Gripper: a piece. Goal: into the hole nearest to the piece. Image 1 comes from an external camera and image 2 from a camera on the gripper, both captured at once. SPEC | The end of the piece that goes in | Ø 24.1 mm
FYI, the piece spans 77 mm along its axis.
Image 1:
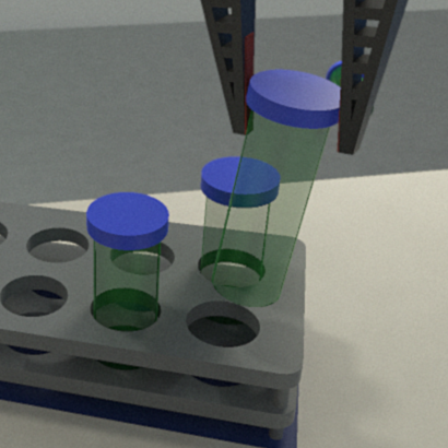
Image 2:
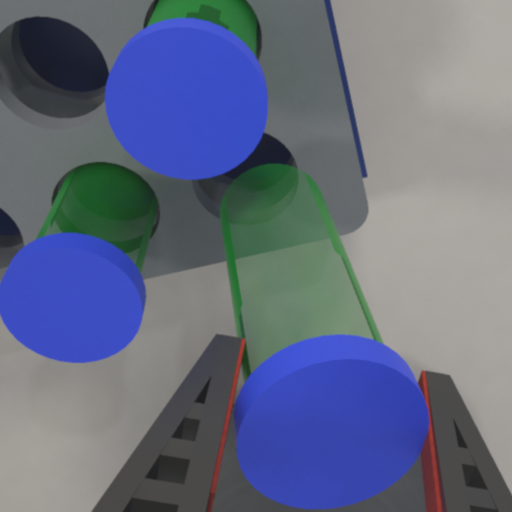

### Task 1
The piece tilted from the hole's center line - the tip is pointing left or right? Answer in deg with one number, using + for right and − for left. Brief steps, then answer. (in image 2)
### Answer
Tip at [272, 210]
50 mm back along its center line: [306, 334]
If it were straight, that would be at [274, 343]
The difference has a component of 31.3 px right
At about 5.66 px/mm, that's 31.3 / 5.66 = 5.5 mm
Its tail end leans asin(5.5 / 50) = 6° that way, so its tip points left
Answer: -6
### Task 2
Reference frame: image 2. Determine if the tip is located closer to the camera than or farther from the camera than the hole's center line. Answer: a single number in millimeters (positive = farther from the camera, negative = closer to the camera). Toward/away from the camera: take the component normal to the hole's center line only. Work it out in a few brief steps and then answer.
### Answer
Image 2: tip at [272, 210], hole at [245, 178]
Image 1: tip at [245, 287], hole at [222, 323]
Let g be the gap along the axis, d the offset away from image 2's camera, and s the offset to the right in image 2
s ≈ 6.5 mm
In image 2 it looks 6.9 mm out along the axis: 0.44 g + 0.9 d - 0.03 s = 6.9
In image 1 it looks 13.5 mm out along the axis: 0.78 g - 0.6 d - 0.19 s = 13.5
Solving: g = 18.1 mm, d = -1.0 mm
Answer: -1.0
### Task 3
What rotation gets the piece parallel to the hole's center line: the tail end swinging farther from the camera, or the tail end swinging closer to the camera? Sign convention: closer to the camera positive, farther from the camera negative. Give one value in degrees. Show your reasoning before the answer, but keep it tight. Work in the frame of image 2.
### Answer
If it were straight, the piece would be seen about 28° from end-on
It's seen about 27° from end-on
Its tail end leans 28 - 27 = 1° closer to the camera, so its tip points farther from the camera
Answer: -1
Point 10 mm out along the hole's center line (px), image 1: [224, 301]
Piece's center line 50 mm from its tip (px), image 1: [277, 164]
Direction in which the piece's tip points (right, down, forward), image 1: [-0.08, 0.84, 0.53]
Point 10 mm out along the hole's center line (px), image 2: [244, 196]
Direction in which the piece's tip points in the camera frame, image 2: [-0.19, -0.48, 0.86]
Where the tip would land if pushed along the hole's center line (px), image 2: [271, 175]
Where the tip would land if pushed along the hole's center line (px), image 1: [240, 327]
